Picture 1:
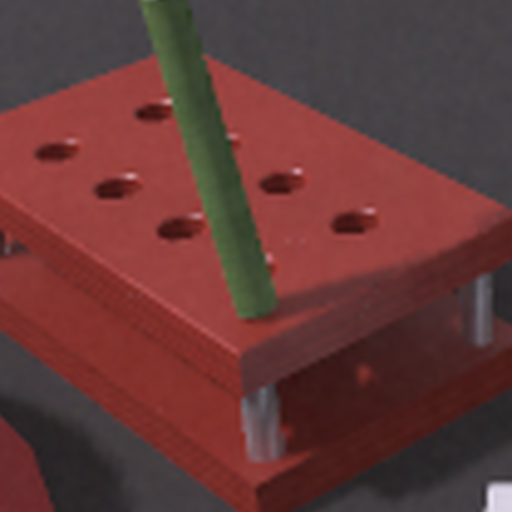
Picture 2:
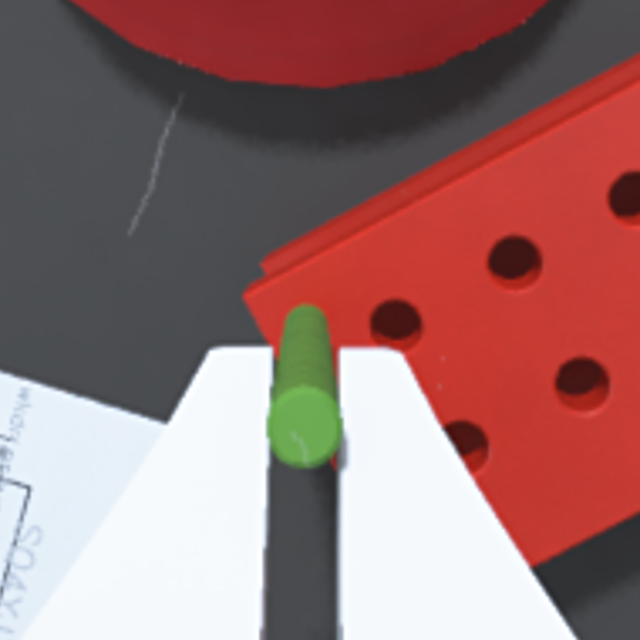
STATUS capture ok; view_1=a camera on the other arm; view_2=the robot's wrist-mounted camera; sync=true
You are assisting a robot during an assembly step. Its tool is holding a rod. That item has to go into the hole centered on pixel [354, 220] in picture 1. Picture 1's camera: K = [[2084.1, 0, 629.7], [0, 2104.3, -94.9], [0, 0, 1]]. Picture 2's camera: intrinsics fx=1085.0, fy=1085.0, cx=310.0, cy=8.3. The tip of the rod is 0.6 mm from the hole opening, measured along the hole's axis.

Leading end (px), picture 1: [258, 309]
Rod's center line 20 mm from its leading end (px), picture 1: [218, 179]
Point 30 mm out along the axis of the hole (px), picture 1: [335, 35]
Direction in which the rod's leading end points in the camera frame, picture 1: [0.21, 0.93, 0.31]
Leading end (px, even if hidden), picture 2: [306, 326]
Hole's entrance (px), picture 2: [462, 449]
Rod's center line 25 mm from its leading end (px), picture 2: [305, 352]
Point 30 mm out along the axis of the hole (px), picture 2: [479, 556]
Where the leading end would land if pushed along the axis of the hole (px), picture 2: [306, 325]
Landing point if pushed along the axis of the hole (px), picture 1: [258, 313]
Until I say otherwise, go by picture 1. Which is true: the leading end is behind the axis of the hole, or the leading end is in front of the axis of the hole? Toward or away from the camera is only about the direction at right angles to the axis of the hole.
In front
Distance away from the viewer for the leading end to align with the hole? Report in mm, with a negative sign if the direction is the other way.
21.9
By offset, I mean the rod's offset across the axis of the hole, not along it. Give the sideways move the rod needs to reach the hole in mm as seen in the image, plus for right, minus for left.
+14.9 mm
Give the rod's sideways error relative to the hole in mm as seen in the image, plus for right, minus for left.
-14.9 mm
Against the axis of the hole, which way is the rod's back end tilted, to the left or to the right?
Left
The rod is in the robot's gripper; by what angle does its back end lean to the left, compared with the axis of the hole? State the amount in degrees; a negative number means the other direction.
9
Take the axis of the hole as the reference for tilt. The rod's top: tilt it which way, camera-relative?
Toward the camera.
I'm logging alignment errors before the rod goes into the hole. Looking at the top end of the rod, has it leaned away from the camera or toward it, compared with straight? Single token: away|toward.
away
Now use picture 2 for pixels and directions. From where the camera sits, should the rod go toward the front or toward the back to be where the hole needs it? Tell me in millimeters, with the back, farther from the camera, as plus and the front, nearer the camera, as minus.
+15.3 mm
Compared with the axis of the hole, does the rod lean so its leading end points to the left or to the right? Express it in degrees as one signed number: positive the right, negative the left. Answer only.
-4
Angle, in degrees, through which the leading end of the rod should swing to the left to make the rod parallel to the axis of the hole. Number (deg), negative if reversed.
-4
